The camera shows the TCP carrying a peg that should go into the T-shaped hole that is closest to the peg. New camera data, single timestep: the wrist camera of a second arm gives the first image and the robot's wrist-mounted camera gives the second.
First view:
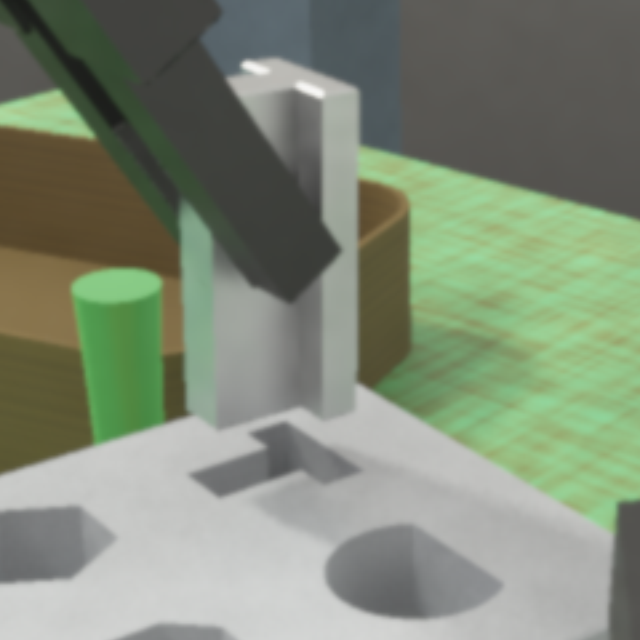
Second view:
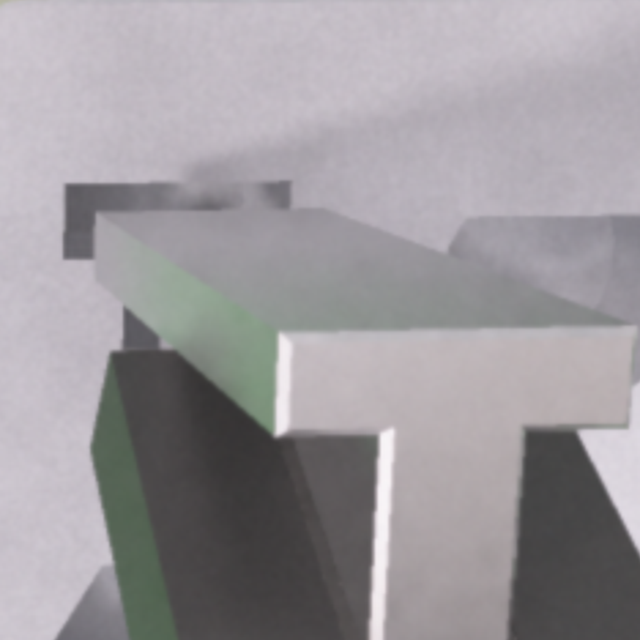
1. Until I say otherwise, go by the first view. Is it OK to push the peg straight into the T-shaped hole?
Yes. It's lined up and straight, so slide it straight in.
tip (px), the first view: [260, 406]
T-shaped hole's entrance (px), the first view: [264, 465]
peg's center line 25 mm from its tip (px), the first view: [258, 270]
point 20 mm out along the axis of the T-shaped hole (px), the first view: [259, 361]
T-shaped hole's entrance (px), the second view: [173, 293]
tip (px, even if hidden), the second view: [204, 321]
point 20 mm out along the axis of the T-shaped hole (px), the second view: [227, 339]
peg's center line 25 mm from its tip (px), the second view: [286, 382]
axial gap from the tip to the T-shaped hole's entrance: 11.7 mm
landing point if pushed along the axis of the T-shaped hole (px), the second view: [174, 295]
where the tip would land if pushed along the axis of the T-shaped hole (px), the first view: [263, 465]
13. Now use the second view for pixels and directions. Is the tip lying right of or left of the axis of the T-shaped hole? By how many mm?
0.1 mm right
